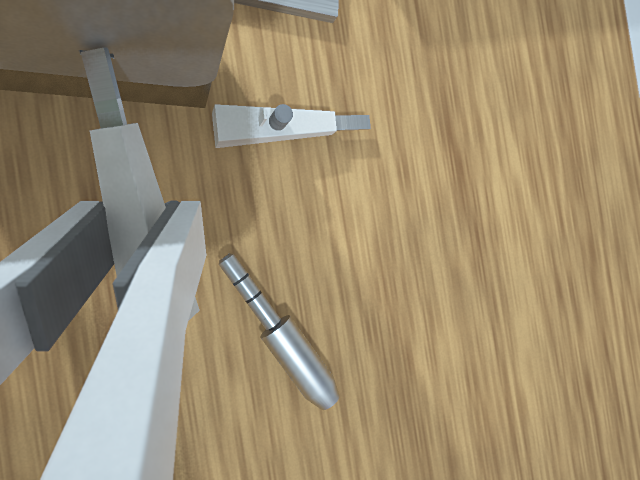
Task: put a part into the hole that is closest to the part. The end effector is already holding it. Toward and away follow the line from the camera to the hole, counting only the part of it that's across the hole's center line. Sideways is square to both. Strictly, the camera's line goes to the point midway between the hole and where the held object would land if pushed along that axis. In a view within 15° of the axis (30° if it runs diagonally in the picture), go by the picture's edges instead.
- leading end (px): (94, 49)
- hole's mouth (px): (96, 54)
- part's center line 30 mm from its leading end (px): (133, 200)
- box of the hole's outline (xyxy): [78, 50, 113, 58]
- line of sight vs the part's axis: 83.8°
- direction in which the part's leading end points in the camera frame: [-0.14, -0.95, -0.29]

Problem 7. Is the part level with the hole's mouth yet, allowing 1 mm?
yes
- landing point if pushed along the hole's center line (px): (94, 47)
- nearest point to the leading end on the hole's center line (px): (96, 56)

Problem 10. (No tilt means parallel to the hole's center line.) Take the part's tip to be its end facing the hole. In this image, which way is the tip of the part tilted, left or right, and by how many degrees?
Left, 15.9 degrees

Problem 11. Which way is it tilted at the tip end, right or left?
left

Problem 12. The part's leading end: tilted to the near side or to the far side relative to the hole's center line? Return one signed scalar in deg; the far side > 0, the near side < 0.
-15.4

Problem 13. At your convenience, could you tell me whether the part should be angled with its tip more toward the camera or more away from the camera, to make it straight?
Away

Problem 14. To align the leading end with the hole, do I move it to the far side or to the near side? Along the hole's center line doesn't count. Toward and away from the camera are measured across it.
far side

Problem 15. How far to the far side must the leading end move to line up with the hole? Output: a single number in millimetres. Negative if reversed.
3.2

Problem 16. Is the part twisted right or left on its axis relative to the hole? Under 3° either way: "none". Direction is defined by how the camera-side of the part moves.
left

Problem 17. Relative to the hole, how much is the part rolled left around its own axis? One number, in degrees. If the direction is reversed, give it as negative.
33.9

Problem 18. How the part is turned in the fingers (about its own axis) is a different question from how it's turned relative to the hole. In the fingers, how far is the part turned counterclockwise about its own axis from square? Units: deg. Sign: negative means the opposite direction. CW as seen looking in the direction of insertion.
15.6
